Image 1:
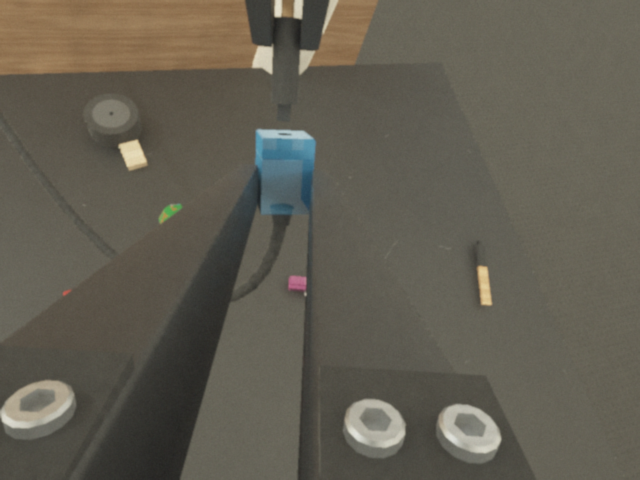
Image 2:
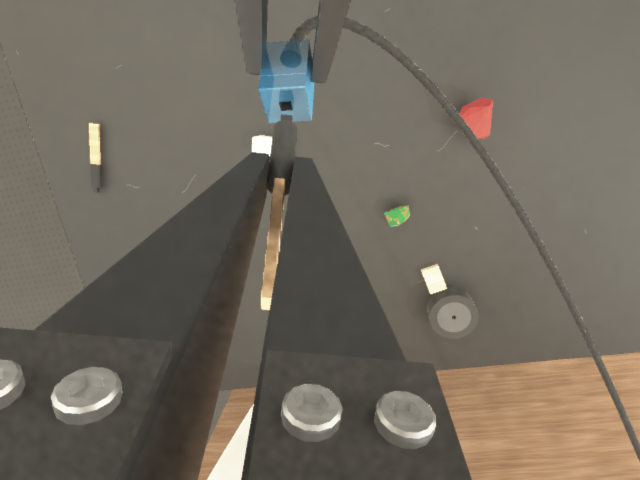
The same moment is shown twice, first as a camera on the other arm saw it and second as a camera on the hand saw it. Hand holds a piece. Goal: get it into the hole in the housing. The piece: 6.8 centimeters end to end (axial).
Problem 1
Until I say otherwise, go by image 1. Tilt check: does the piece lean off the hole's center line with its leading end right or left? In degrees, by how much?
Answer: 0°

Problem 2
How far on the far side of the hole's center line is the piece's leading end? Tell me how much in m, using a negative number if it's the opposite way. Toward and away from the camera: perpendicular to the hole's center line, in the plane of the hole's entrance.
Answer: 0.002

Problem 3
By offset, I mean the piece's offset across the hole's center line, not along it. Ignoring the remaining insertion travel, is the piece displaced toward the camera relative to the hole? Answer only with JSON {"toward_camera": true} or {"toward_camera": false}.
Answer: {"toward_camera": false}

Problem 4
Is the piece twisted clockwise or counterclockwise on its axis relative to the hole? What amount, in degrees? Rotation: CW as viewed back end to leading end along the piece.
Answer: Unclear from this view: somewhere between 22° clockwise and 6° counterclockwise. A closer look or another angle would help.

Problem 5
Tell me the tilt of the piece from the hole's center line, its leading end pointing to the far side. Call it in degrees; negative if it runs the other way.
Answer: 0

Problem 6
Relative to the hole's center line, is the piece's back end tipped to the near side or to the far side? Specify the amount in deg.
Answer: 0°

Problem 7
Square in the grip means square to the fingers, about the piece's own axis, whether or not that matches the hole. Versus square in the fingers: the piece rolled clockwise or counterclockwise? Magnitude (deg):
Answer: Unclear from this view: somewhere between 7° clockwise and 21° counterclockwise. I'd look again from closer, or from another side.

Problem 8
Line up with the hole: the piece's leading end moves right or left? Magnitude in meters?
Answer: right, 0.001 m
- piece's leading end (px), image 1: (283, 120)
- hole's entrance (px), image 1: (284, 134)
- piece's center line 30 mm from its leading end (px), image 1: (287, 14)
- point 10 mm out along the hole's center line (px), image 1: (286, 101)
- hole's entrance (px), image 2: (285, 106)
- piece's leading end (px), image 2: (286, 118)
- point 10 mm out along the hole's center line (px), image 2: (283, 127)
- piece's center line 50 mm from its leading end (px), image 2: (273, 244)
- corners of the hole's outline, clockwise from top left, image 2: (278, 101), (290, 101), (293, 110), (280, 111)
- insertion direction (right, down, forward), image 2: [0.04, -0.87, 0.48]
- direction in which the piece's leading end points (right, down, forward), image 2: [0.04, -0.87, 0.48]
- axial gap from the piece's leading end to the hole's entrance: 0.004 m
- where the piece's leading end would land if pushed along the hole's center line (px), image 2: (287, 110)
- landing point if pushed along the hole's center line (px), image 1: (283, 133)
